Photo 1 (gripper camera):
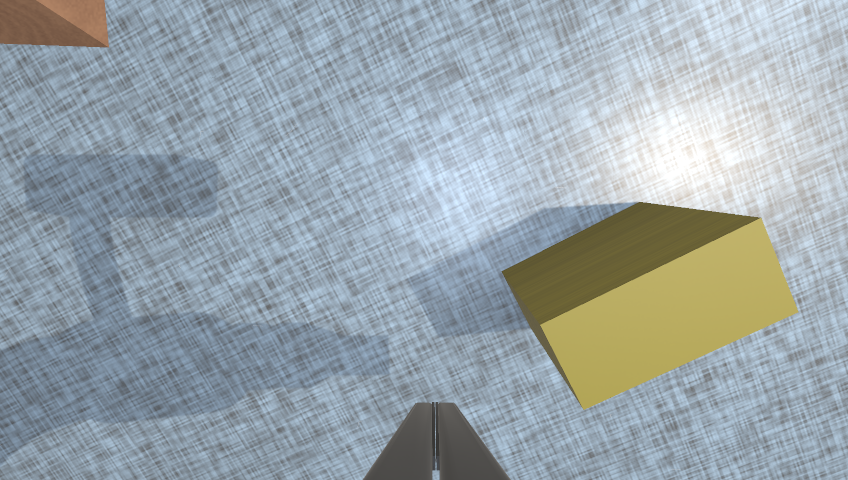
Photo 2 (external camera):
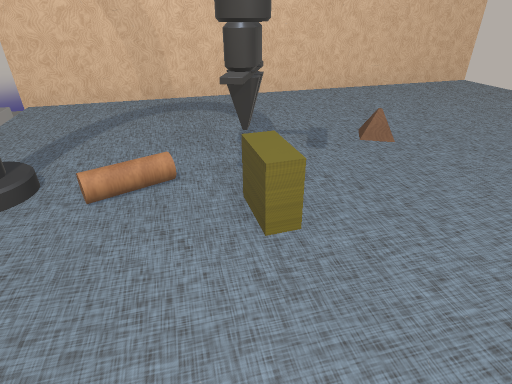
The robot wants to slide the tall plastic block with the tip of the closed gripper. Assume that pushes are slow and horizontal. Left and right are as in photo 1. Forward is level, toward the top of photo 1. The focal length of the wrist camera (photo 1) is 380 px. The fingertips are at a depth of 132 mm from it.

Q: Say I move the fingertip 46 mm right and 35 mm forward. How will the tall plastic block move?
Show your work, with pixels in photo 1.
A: The push goes from [435, 407] to [576, 313].
In photo 1, it goes mostly right.
The center of mass is at [616, 287]. Projected to the push's height, it's at [649, 307].
The push's line passes above the center of mass.
Pushing right, above the center of mass, turns it clockwise.
Answer: It slides, and turns clockwise by about 10° (seen from above).
